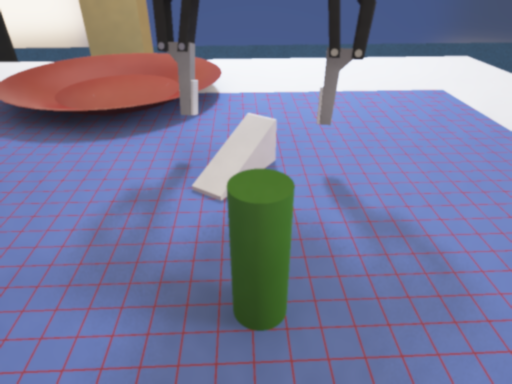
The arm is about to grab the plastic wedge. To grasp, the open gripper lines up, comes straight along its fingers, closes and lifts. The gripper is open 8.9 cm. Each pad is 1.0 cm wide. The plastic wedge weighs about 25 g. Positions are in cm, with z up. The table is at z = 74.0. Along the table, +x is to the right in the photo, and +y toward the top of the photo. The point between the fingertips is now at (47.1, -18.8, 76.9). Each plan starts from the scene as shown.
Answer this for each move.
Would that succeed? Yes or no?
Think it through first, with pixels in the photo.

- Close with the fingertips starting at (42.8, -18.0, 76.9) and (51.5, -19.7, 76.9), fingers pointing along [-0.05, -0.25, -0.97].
Open fingertips: (195, 115) and (316, 123)
Their height above the table: 2.9 cm
Way in: clear.
The fingers overlap it by 0.4 cm from their tips.
They meet a corner or a slope.
That's too steep for friction to hold.
Answer: No

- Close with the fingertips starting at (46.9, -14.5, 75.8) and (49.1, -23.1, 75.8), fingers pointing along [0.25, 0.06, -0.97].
Open fingertips: (251, 112) and (285, 159)
Their height above the table: 1.8 cm
Way in: clear.
The fingers overlap it by 1.6 cm from their tips.
They meet a corner or a slope.
That's too steep for friction to hold.
Answer: No

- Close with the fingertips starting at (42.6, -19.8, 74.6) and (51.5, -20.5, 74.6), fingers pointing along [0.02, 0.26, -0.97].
Open fingertips: (193, 153) and (315, 158)
Their height above the table: 0.6 cm
Way in: clear.
The fingers overlap it by 2.3 cm from their tips.
Width at the pads: 3.3 cm
Once gripped, the pads press on it head-on.
Weight: about 25 g
Center of mass: (244, 154)
The pads can hold that.
Answer: Yes

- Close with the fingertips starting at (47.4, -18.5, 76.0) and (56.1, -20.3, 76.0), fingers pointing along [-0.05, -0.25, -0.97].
Open fingertips: (257, 129) and (381, 138)
Their height above the table: 2.0 cm
Way in: a finger hits the plastic wedge at (248, 114).
Answer: No

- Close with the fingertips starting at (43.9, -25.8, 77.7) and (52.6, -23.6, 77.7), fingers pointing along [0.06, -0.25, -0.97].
Open fingertips: (195, 151) and (344, 135)
Their height above the table: 3.7 cm
Way in: clear.
Between the pads: nothing. They close 3.4 cm to the side of it.
Answer: No
